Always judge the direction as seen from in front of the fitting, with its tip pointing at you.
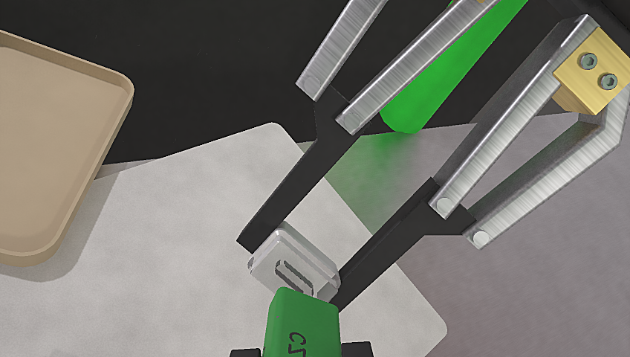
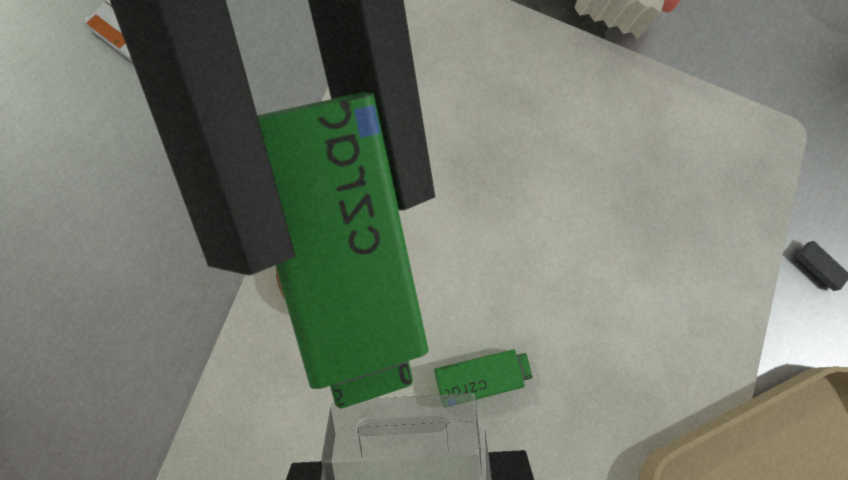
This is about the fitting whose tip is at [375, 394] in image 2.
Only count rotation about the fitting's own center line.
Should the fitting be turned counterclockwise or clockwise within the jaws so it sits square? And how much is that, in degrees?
Clockwise, 28 degrees

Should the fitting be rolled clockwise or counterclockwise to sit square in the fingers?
Clockwise
